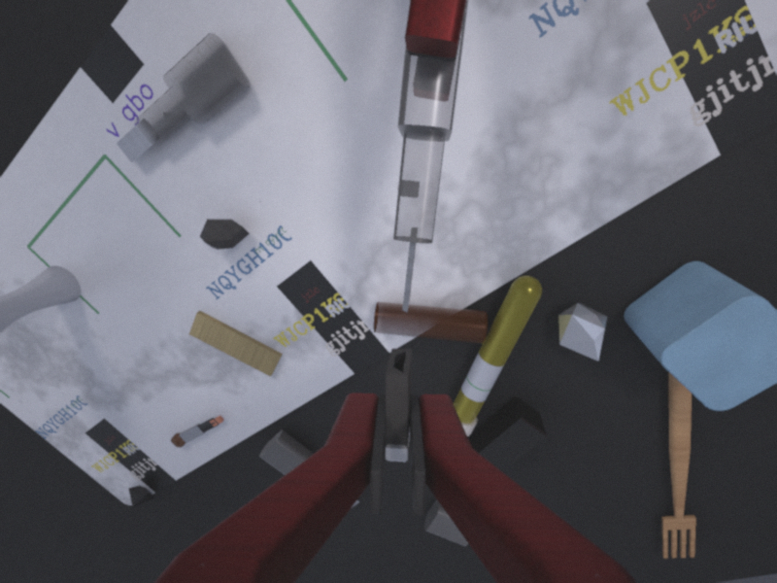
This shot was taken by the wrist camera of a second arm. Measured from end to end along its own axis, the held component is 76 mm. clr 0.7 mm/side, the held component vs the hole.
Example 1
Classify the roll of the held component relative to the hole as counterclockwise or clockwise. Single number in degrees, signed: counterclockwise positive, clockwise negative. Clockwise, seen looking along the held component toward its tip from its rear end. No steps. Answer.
0
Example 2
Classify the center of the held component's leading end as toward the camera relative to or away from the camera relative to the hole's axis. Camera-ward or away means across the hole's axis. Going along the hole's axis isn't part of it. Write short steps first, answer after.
Tip at (405, 306), hole at (399, 360)
Gap along the axis ≈ 13.8 mm
Pushed straight in, it lands at (405, 353)
Its miss has a component of 7.6 px away from the camera
Scale that way ≈ 1.35 px/mm
Offset = 7.6 / 1.35 = 5.6 mm
Final answer: Away
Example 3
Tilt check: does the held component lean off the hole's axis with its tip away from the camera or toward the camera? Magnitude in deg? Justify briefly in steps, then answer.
If it were straight, the held component would be seen about 75° from end-on
It's seen about 75° from end-on
Its rear end leans 75 - 75 = 0°
Final answer: 0°
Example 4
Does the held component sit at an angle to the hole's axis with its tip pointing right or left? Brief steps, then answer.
Tip at (405, 306)
50 mm back along its center line: (427, 116)
If it were straight, that would be at (407, 116)
The difference has a component of 19.2 px right
At about 3.97 px/mm, that's 19.2 / 3.97 = 4.8 mm
Its rear end leans asin(4.8 / 50) = 6° that way, so its tip points left
Final answer: Left
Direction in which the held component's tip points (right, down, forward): [-0.10, 0.97, 0.23]
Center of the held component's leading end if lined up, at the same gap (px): (399, 312)
